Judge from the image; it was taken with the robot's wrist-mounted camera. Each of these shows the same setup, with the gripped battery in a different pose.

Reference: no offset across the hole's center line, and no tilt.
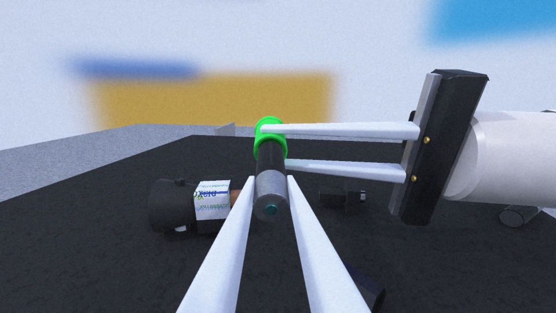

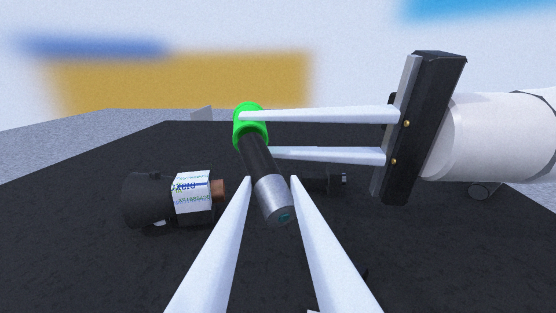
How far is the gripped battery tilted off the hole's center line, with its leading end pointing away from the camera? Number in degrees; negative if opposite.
-11.8
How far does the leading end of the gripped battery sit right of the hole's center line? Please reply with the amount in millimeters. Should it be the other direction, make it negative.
-0.4
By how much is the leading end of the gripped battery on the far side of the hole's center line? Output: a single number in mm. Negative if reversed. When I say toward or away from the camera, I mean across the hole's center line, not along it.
0.3

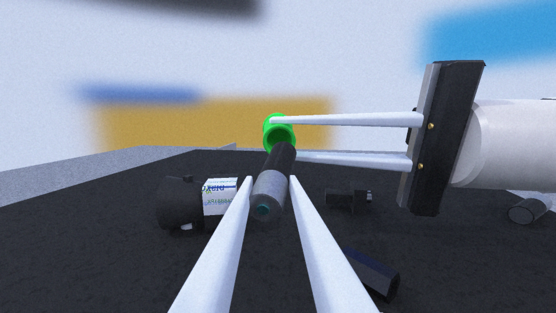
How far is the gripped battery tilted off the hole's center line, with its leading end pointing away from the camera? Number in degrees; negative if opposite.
-4.3
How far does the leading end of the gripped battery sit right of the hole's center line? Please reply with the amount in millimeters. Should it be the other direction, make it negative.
2.4
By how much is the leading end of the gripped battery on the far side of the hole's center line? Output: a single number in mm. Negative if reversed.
6.4

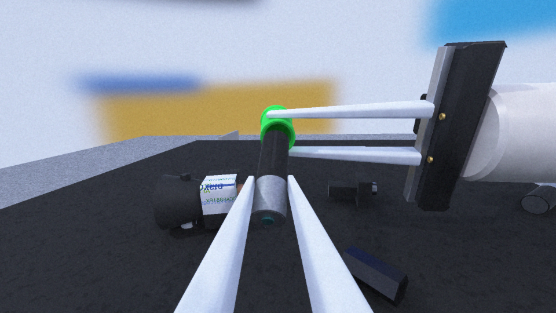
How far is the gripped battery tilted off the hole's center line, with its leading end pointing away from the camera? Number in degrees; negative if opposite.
-19.1
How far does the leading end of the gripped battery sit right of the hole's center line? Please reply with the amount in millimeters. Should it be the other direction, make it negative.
-1.8
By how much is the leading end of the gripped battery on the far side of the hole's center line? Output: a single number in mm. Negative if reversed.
0.8

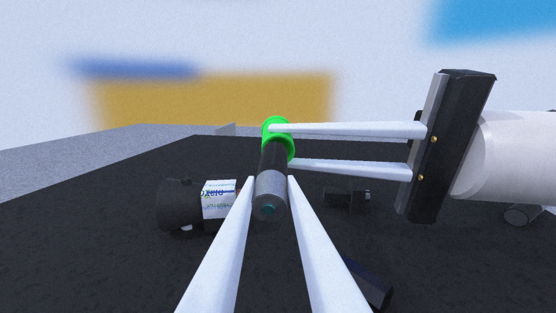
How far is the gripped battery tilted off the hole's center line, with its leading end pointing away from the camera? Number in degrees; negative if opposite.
0.3
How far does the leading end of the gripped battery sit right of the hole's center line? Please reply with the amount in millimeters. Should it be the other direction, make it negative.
-2.8
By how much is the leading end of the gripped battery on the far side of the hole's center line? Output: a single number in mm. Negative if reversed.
-0.2

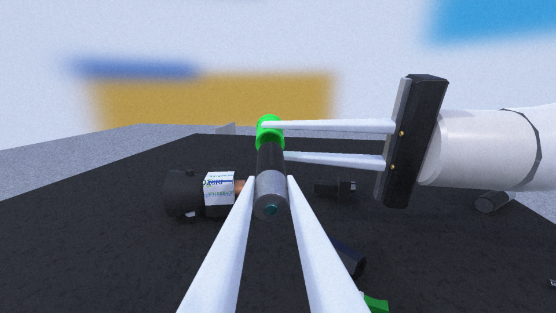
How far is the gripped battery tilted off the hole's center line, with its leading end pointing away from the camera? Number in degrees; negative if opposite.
0.0
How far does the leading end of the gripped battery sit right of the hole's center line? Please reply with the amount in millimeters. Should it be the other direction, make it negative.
0.3
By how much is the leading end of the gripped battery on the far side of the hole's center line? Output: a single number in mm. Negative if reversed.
-7.4

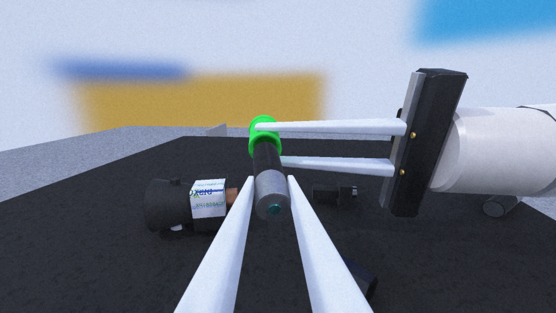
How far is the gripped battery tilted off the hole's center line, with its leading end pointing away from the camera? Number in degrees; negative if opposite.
0.1
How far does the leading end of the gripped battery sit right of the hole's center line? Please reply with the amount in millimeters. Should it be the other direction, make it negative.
0.0
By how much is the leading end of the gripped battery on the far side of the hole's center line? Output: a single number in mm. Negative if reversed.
-0.3

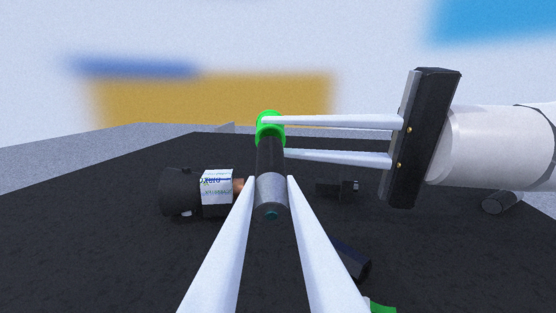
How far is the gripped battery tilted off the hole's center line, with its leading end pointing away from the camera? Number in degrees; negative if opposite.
-8.4
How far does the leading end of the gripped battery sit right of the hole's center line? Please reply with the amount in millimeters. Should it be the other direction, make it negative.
-0.2
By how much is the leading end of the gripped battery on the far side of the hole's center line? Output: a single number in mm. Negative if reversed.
-5.7
